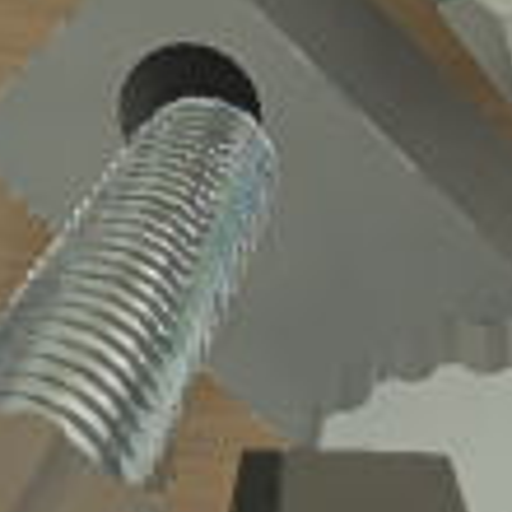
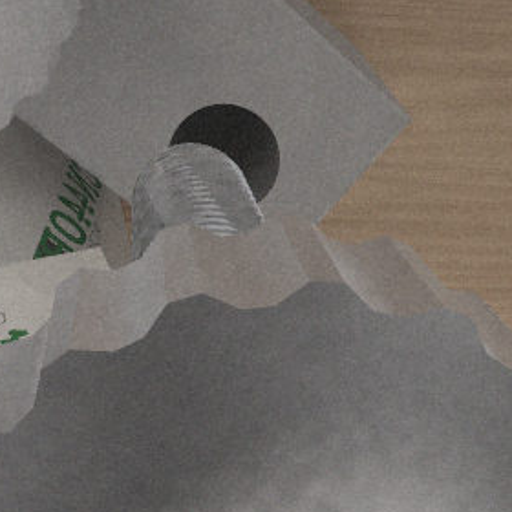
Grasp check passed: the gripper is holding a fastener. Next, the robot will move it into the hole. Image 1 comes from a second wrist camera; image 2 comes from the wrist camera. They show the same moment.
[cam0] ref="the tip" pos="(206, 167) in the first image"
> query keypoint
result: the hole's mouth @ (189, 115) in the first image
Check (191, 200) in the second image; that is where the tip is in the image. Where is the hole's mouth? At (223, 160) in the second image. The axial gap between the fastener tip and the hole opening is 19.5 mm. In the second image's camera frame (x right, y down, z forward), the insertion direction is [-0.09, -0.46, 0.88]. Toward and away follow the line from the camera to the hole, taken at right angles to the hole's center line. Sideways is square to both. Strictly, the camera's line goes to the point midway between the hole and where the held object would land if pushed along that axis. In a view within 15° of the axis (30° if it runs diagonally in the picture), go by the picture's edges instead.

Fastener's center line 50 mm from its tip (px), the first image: (71, 396)
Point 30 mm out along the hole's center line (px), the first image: (140, 194)
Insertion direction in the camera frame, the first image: [0.08, -0.43, 0.90]
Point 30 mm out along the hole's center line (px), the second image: (231, 225)
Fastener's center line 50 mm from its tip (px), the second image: (220, 332)
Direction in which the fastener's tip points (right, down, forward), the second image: [-0.14, -0.40, 0.91]
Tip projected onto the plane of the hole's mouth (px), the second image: (190, 160)
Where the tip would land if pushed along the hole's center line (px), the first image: (232, 119)

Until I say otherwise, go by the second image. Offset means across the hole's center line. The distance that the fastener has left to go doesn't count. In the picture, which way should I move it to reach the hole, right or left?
right

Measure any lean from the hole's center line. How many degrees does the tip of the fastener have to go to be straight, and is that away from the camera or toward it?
4°, toward the camera

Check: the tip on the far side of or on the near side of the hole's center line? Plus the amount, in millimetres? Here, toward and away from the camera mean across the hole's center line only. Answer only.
Near side, 0.2 mm

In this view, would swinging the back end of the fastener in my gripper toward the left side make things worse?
No

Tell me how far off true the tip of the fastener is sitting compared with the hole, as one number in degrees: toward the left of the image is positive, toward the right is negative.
3°
